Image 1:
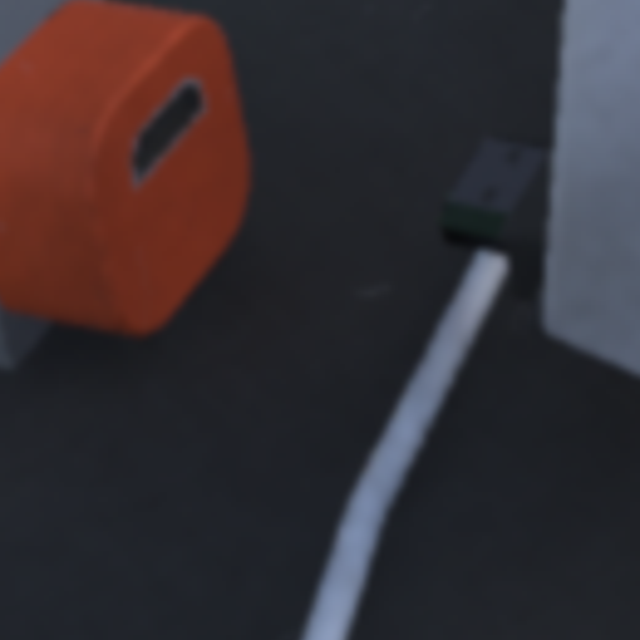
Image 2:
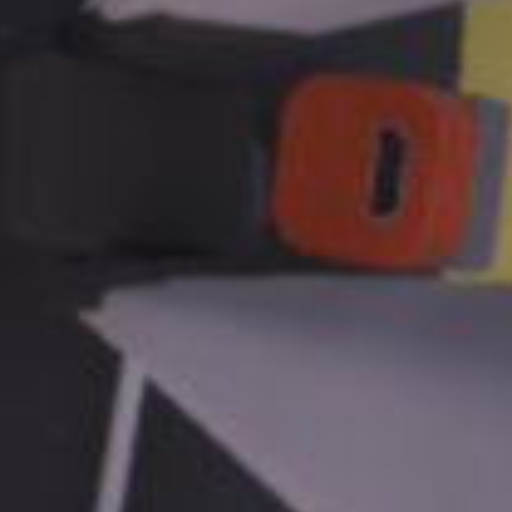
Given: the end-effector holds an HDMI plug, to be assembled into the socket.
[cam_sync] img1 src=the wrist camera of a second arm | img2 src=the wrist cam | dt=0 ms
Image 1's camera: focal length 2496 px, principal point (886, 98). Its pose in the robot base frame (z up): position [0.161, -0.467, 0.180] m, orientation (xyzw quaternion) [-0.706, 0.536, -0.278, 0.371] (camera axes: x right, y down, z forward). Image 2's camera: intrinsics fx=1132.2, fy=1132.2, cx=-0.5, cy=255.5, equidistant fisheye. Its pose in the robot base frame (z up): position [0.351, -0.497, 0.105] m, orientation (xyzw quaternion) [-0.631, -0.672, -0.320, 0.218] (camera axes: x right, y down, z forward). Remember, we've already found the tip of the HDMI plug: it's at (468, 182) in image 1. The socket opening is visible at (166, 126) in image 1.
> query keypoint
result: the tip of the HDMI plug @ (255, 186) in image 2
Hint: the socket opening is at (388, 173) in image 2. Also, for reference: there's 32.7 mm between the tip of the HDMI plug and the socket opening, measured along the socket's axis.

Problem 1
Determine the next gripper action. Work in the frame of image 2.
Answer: Swing the HDMI plug's back end 3.3 deg toward the bottom of the picture, pivoting on its tip. Roll it 8.9 deg clockwise, as seen from its back end. Shift the HDMI plug 0.42 cm toward the top of the picture and 0.43 cm nearer to the camera. Then push it straight in.

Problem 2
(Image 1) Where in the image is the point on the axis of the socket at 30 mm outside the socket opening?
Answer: (424, 170)

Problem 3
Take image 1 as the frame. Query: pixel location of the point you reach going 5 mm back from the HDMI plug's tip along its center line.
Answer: (510, 191)

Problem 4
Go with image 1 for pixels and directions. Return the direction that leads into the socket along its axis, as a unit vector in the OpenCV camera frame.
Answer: [-0.96, -0.15, 0.23]

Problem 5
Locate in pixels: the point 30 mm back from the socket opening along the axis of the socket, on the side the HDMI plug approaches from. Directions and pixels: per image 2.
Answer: (294, 160)

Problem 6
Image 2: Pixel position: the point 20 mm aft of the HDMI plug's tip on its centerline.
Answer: (169, 169)

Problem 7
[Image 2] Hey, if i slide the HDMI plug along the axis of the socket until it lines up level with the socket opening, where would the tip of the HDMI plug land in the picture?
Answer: (362, 196)

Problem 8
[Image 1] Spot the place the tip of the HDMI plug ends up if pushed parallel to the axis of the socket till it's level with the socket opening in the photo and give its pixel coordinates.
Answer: (192, 135)

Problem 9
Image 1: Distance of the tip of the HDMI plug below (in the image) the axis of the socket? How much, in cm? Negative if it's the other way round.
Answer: 0.05

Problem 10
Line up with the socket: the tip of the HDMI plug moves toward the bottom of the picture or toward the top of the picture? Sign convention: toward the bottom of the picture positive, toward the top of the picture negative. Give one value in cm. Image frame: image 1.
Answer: -0.05
